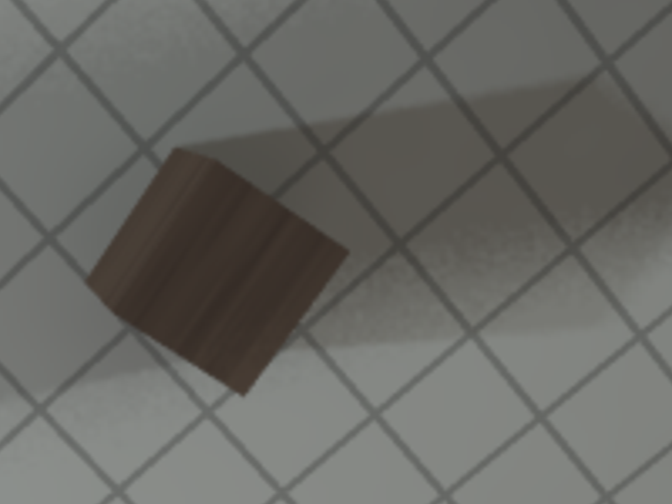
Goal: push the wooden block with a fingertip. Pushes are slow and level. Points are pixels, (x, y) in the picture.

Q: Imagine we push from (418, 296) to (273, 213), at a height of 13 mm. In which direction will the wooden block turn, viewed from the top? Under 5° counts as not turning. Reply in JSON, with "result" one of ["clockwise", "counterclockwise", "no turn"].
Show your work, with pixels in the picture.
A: In the picture, it goes mostly left.
The center of mass is at (208, 267). Projected to the push's height, it's at (201, 263).
The push's line passes above the center of mass.
Pushing left, above the center of mass, turns it counterclockwise.
Answer: {"result": "counterclockwise"}
